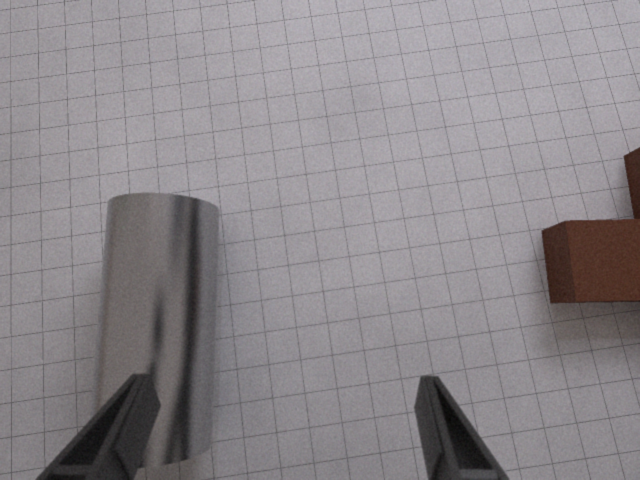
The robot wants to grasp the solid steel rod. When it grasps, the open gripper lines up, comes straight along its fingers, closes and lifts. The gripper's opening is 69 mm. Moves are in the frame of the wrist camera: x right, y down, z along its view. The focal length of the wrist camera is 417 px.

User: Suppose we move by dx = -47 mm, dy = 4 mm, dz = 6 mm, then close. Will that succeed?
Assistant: No.
